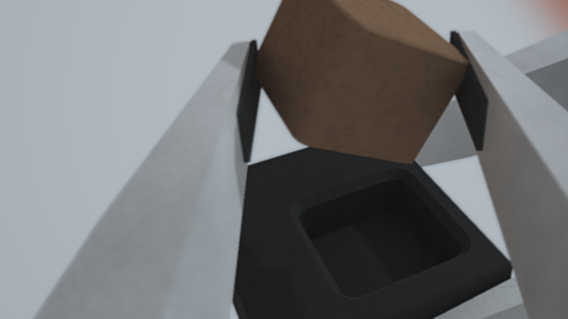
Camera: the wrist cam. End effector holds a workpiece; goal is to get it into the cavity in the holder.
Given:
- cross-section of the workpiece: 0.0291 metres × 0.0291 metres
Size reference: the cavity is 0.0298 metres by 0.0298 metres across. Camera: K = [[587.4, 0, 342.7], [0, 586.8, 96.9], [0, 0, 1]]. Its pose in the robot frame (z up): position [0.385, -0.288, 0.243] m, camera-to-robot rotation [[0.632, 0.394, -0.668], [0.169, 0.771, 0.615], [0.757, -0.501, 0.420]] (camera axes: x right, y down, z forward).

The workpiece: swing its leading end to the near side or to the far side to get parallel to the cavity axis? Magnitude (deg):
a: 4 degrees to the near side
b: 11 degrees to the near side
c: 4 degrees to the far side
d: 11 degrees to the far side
d
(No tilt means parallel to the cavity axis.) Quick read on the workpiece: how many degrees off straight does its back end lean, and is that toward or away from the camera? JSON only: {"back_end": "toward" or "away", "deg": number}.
{"back_end": "away", "deg": 11}
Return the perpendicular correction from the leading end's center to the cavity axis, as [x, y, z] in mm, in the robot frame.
[6.1, 1.3, 7.3]
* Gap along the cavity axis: 31.1 mm
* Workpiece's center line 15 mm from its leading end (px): [363, 52]
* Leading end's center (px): [329, 115]
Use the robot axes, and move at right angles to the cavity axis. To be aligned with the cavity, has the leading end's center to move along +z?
Yes
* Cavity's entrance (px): [376, 225]
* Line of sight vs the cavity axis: 46 degrees
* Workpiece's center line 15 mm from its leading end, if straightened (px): [326, 49]
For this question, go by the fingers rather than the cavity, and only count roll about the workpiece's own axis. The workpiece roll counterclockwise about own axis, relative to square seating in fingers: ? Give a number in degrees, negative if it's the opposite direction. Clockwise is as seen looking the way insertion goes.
26
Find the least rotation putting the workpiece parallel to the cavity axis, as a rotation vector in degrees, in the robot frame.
[28, -2, -10]
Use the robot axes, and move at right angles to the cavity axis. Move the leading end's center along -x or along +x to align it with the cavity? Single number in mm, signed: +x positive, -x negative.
6.1
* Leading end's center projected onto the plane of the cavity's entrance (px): [335, 226]
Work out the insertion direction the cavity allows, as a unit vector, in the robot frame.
[0.00, 0.98, -0.18]
